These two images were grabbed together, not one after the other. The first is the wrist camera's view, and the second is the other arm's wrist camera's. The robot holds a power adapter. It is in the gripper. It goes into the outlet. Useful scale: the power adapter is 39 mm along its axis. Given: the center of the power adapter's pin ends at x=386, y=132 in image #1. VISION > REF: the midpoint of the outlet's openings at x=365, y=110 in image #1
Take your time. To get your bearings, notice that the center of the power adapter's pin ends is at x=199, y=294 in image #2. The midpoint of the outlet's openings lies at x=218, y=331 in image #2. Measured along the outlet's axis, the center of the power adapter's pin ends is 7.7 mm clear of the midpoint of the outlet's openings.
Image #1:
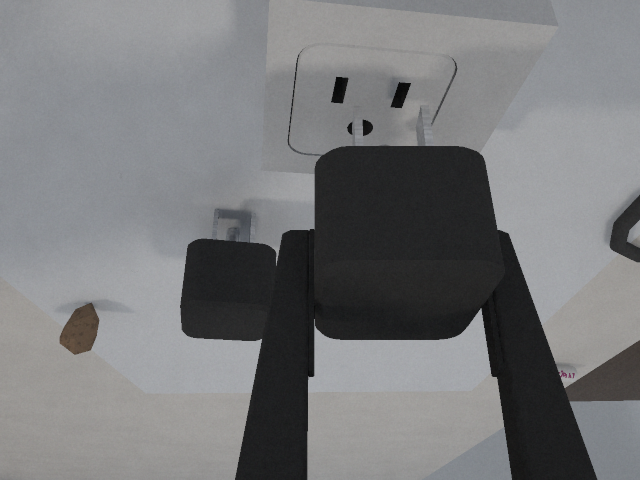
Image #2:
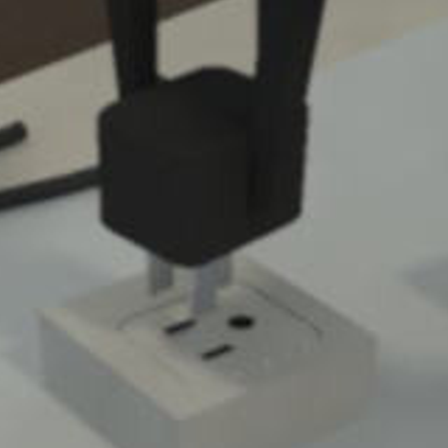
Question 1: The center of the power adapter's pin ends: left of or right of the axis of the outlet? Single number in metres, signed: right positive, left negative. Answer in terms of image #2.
-0.0041
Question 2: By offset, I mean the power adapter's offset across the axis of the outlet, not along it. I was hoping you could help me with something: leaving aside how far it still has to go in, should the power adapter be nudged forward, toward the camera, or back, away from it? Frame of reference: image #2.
forward
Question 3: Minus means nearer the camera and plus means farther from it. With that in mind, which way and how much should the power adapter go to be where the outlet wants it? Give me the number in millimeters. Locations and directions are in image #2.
-1.2 mm
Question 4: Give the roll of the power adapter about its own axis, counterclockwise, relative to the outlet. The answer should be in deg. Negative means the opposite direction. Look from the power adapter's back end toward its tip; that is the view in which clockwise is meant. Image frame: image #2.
7.1
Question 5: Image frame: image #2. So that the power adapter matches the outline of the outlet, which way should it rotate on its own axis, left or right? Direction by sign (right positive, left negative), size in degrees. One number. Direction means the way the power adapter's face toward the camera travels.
-7.1
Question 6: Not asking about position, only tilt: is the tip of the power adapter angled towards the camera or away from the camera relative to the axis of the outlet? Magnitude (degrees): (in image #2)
0.4 deg away
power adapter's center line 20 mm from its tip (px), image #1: x=392, y=216
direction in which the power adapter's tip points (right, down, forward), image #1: [0.00, -0.88, 0.48]
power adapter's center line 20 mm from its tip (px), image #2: x=201, y=201
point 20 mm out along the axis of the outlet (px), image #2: x=221, y=241
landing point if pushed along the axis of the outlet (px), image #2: x=198, y=328
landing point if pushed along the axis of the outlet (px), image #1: x=383, y=103
